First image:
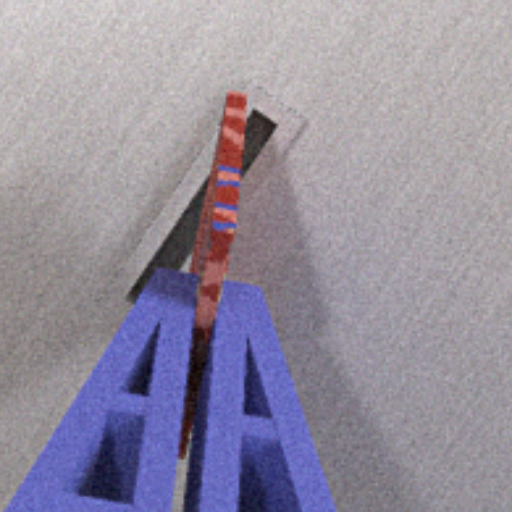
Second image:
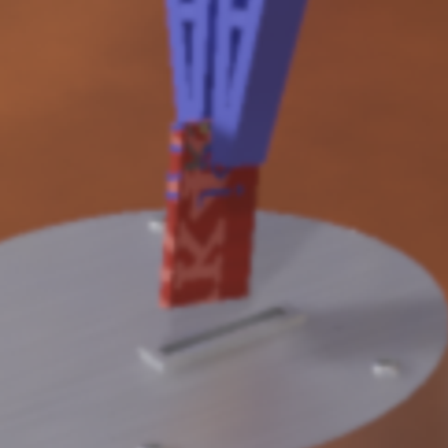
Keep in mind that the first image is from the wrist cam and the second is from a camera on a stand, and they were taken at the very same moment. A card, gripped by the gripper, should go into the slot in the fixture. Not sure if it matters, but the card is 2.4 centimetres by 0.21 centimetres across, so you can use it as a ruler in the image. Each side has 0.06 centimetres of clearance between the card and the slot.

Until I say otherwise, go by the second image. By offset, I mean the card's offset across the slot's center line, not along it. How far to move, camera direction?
1.6 mm away from the camera.
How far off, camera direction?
1.6 mm too close to the camera.
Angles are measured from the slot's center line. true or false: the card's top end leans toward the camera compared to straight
false
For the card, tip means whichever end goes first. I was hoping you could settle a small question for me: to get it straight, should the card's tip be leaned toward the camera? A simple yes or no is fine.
No
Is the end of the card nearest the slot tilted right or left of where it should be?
left
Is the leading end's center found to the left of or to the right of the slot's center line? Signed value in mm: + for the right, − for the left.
-2.8
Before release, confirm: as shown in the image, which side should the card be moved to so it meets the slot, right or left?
Right
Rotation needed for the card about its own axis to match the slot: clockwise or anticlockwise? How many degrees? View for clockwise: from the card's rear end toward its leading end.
clockwise, 22°
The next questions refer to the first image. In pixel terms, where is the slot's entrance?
(201, 211)
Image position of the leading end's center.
(215, 193)
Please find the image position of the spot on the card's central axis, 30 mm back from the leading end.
(199, 334)
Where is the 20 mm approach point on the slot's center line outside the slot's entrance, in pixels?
(191, 234)
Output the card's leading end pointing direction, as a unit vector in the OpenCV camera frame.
[-0.01, -0.28, 0.96]
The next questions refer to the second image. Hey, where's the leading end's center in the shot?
(204, 302)
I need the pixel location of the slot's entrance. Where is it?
(222, 330)
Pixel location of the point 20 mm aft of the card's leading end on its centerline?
(213, 188)
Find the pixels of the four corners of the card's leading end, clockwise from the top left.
(158, 307), (239, 296), (249, 297), (168, 309)
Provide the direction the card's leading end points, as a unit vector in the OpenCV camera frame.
[-0.08, 0.99, 0.09]
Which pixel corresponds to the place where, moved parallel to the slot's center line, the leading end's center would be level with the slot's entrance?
(207, 336)
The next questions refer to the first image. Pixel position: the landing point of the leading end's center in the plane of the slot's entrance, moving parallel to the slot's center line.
(218, 187)
